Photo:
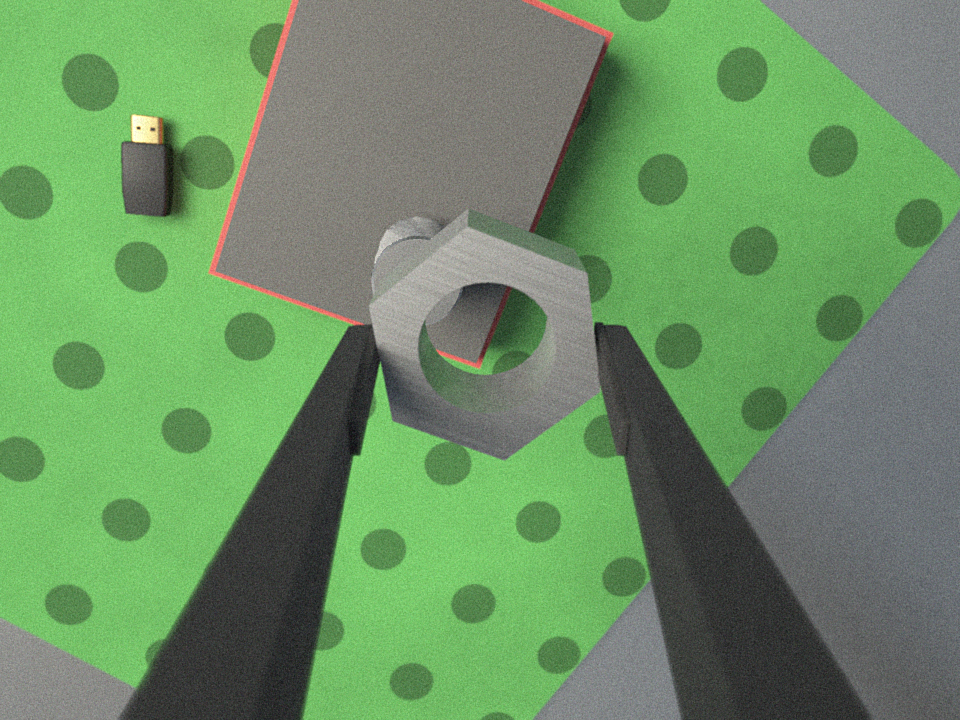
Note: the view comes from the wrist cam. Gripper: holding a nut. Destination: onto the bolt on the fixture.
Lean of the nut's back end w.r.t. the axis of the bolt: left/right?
Left
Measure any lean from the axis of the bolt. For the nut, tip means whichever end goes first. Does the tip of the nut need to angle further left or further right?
Further left
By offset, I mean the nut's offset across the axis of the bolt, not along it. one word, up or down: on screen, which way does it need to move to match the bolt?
down
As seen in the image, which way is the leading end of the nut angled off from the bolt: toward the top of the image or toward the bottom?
top
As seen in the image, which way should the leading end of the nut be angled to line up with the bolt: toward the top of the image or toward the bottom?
bottom
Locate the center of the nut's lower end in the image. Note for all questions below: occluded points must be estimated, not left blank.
[486, 317]
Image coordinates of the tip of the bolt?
[417, 282]
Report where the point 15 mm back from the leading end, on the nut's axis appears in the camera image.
[486, 345]
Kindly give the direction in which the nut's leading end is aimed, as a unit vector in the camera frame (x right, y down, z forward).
[0.00, -0.33, 0.94]
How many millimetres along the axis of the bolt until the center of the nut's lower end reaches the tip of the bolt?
Hard to tell from nearly end-on: probably 30 to 48 mm. A side view would help.
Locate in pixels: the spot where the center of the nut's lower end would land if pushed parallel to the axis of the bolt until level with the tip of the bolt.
[472, 278]
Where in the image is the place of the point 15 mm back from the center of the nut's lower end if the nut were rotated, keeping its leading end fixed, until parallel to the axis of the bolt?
[493, 339]
